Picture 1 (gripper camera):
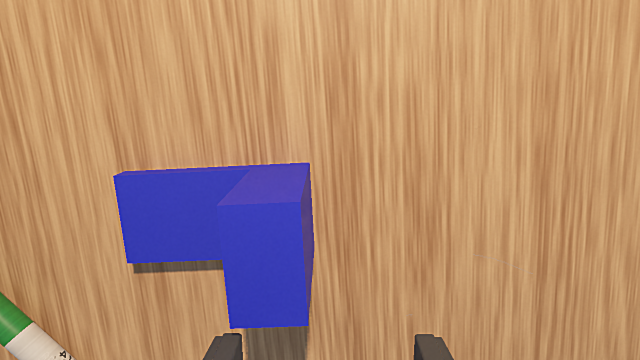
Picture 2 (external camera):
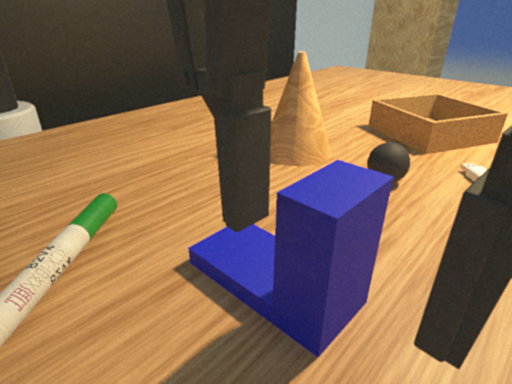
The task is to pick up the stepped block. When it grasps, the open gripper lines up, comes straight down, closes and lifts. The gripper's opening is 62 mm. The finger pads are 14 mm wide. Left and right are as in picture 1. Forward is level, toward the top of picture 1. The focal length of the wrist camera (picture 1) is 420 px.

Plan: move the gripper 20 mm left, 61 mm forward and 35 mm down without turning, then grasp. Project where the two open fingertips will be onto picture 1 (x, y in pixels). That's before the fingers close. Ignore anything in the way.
[206, 168] and [355, 168]

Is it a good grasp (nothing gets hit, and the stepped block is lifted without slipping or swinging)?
Yes
